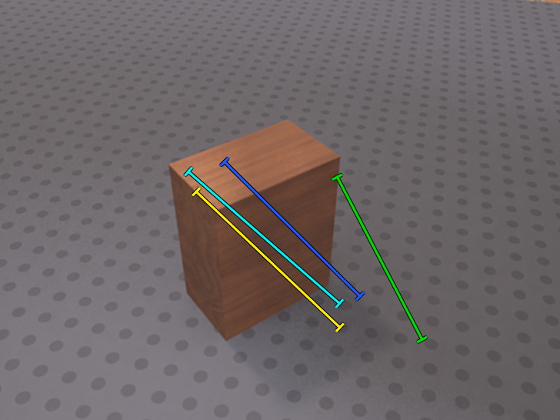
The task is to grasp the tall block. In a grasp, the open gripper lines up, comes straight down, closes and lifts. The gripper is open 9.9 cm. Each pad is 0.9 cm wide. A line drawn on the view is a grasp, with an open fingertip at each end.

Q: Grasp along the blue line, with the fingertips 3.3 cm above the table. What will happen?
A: It's held firmly, and lifts cleanly.
